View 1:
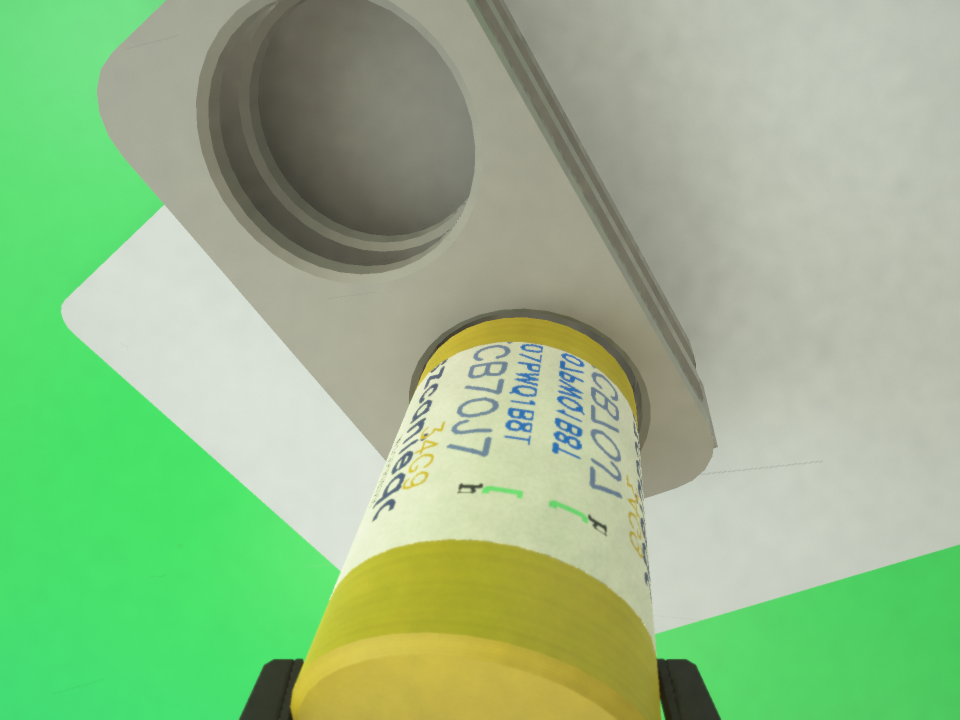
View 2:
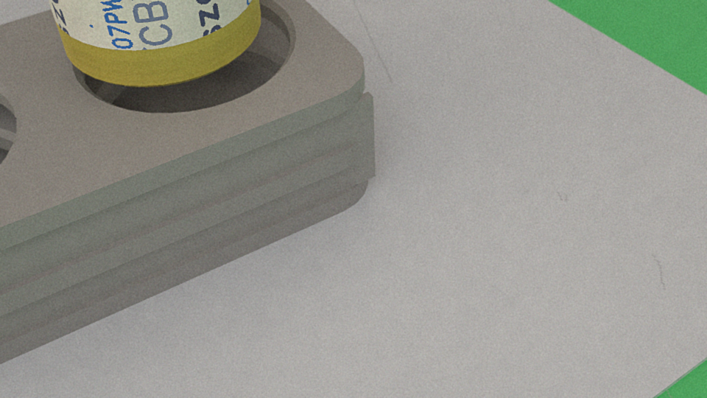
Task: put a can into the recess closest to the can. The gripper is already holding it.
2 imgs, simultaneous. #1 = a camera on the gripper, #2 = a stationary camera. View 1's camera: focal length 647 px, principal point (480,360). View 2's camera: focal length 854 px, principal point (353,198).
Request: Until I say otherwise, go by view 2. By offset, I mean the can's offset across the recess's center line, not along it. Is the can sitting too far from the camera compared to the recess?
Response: Yes
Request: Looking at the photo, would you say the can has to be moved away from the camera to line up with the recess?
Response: No
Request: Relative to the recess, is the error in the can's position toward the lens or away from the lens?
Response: Away from the lens
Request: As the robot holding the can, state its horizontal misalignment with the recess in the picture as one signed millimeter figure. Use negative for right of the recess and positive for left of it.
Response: +5 mm
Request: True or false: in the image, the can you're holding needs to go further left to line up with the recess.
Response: False
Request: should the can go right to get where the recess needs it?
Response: yes
